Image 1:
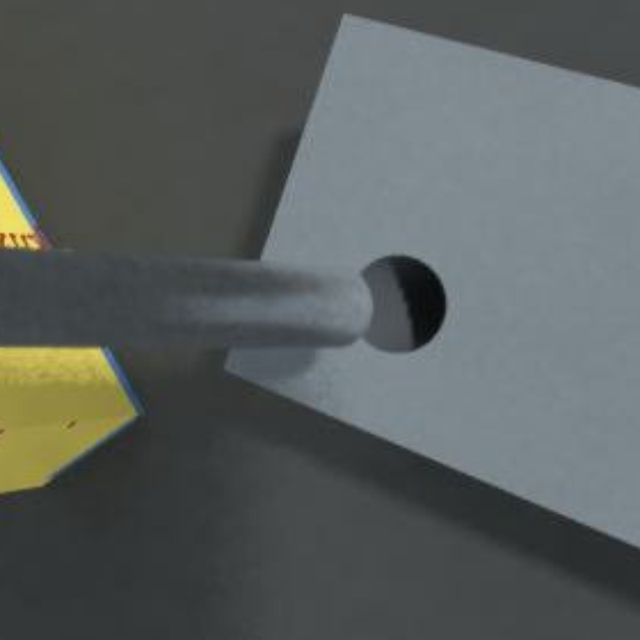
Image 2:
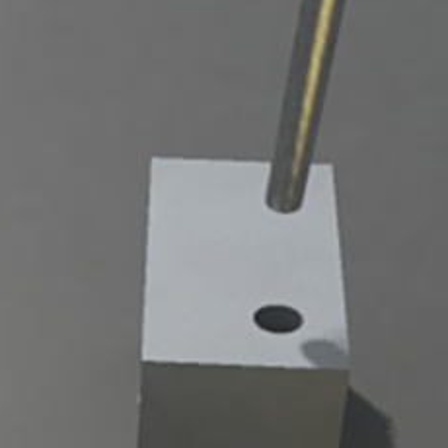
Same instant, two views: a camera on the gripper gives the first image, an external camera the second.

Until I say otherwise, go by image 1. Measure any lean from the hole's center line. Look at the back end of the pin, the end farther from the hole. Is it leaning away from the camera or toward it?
Away
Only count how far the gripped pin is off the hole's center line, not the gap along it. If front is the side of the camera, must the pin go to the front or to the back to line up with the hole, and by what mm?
To the back, 3.1 mm.
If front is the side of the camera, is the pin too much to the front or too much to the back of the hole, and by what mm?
Too much to the front, 3.1 mm.
